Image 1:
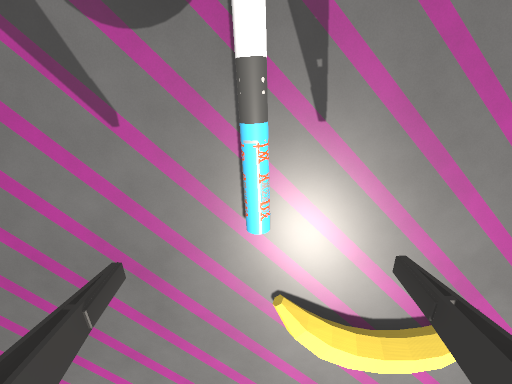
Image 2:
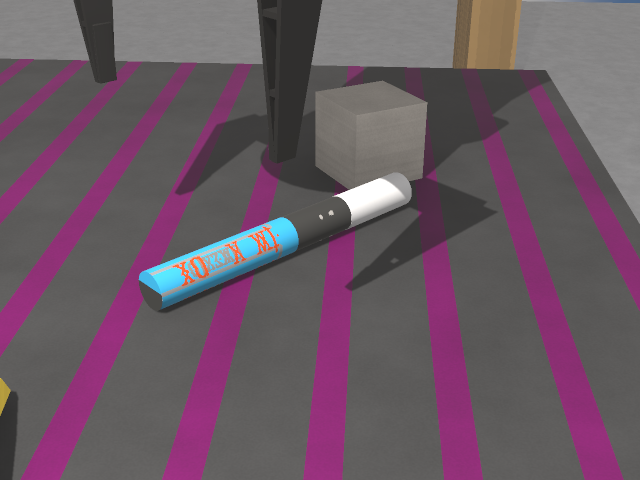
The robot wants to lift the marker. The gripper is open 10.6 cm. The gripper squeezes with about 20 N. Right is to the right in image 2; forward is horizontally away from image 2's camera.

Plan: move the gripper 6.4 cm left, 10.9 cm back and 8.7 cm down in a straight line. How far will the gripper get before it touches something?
About 13.0 cm
